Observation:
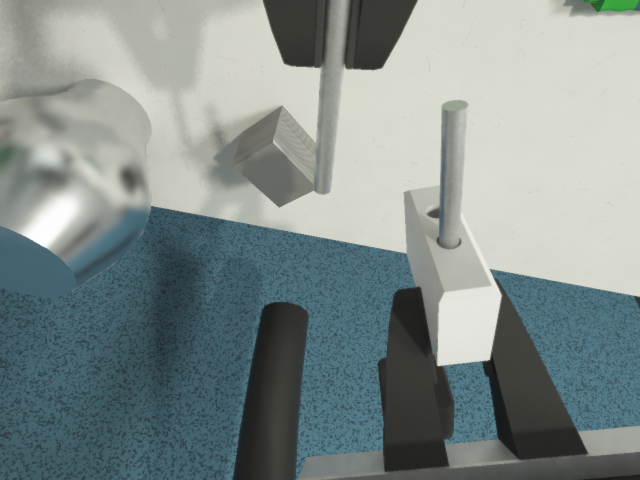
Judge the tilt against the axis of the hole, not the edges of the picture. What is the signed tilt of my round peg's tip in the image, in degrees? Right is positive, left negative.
-14.1°
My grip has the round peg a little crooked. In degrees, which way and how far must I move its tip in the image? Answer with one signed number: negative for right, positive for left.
-14.1°
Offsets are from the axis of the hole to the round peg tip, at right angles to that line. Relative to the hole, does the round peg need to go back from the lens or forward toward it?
Forward toward the lens, 2 mm.
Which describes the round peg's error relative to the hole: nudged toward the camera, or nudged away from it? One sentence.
It's nudged away from the camera.
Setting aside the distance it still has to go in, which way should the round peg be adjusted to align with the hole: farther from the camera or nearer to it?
Nearer
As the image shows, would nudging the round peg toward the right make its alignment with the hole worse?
No
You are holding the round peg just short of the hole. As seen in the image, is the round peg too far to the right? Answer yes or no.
No
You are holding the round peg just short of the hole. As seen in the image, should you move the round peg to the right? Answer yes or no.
Yes
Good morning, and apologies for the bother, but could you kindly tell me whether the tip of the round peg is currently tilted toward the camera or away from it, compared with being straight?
Away
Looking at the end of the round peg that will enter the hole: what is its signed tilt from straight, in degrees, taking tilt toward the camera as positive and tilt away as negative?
-6.9°
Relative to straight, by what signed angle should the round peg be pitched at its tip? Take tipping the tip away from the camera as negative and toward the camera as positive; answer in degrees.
+6.9°
